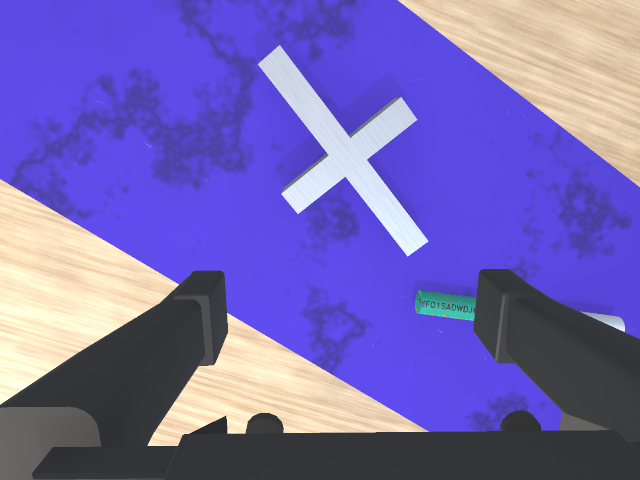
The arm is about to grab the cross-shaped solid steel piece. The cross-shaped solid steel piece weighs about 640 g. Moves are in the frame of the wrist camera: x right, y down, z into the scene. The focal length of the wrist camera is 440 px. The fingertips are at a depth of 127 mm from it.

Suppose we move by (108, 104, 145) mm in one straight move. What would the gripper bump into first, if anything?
Nothing

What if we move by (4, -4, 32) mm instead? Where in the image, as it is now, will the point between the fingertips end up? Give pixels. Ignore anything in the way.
(355, 278)

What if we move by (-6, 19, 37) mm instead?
(327, 340)

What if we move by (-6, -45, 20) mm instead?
(328, 158)

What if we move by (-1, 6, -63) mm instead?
(378, 400)

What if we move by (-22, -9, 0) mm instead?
(276, 270)

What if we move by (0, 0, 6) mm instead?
(349, 297)

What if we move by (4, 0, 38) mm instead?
(355, 287)
